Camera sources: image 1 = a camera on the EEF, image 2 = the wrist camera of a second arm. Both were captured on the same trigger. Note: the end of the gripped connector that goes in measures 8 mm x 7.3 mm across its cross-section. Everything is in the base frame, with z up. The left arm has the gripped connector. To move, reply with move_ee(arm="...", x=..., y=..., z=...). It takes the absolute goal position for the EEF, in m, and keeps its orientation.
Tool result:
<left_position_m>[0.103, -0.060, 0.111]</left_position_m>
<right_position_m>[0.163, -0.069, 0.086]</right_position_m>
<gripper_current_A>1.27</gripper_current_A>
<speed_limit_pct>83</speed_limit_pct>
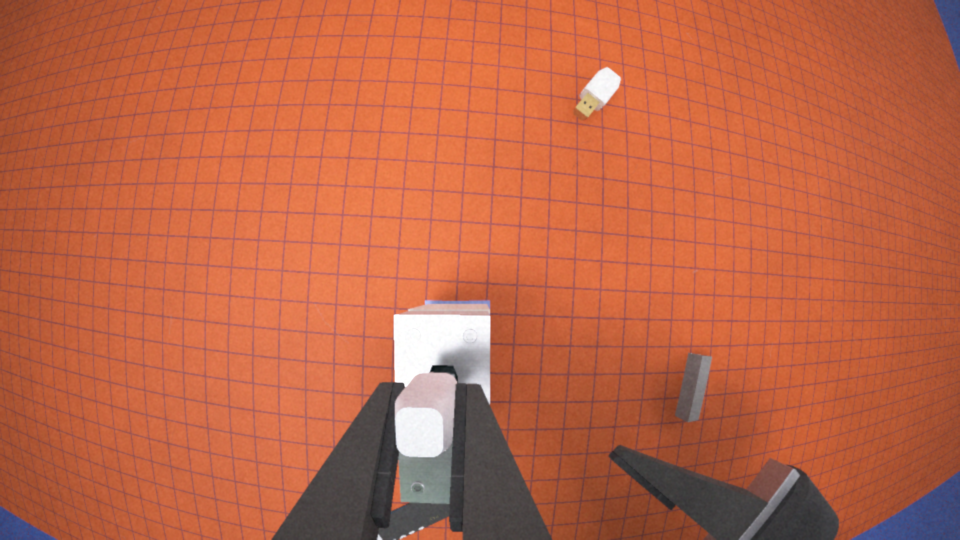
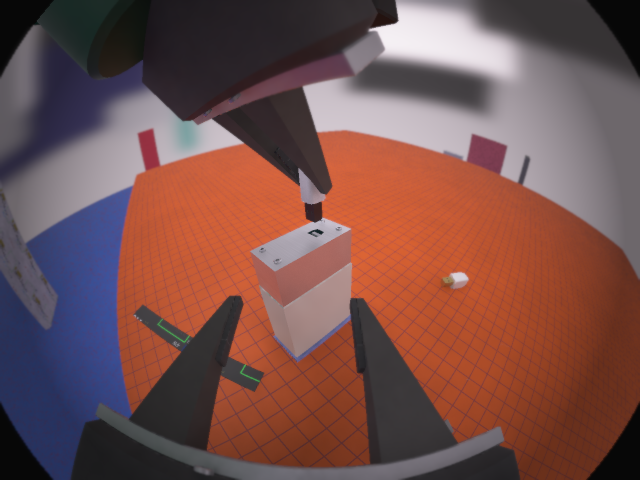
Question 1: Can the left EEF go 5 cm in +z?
move_ee(arm="left", x=0.103, y=-0.060, z=0.161)
